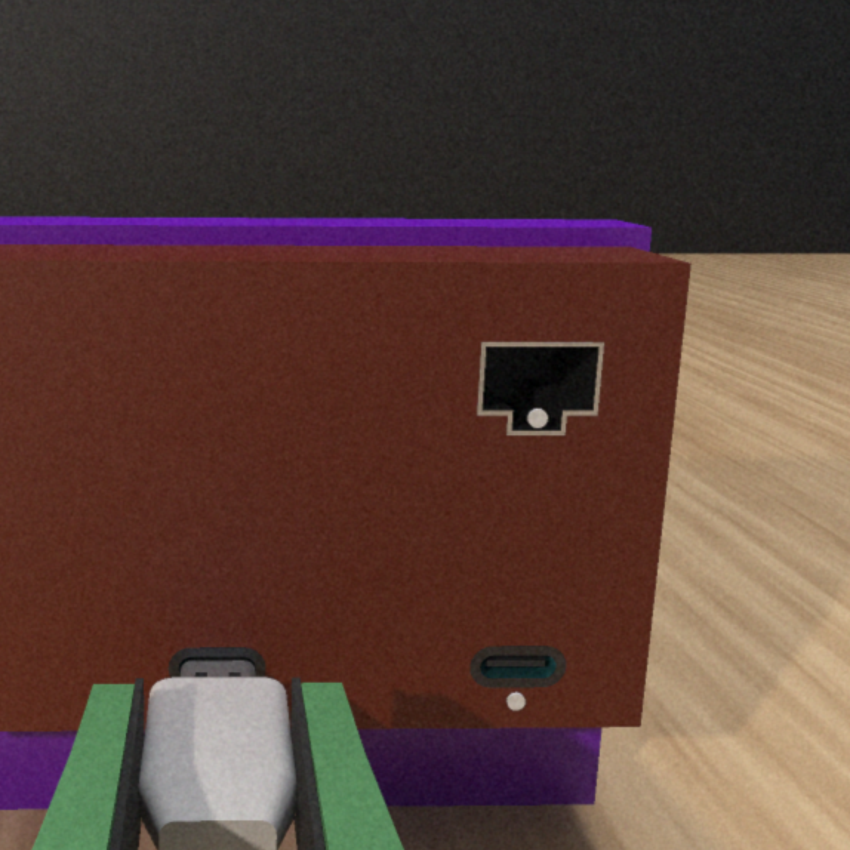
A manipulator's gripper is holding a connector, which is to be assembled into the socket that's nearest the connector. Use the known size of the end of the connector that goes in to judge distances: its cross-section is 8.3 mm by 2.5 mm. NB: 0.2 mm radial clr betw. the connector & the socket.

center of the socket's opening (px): (217, 668)
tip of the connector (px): (218, 669)
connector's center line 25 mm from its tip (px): (217, 810)
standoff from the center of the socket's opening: 0.2 mm
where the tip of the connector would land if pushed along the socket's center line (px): (218, 669)
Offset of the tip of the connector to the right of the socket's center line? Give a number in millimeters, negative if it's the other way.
0.1
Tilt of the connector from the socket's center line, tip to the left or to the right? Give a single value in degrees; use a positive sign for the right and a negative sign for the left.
0.0
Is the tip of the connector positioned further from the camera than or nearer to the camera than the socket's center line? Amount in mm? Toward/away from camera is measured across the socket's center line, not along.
further, 0.1 mm
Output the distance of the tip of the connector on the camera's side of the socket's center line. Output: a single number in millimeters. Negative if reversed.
-0.1
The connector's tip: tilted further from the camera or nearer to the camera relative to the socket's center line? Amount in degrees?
0.0°
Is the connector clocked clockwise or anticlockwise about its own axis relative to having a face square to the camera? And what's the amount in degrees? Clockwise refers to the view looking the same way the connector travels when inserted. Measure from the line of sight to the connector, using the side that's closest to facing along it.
0.0°
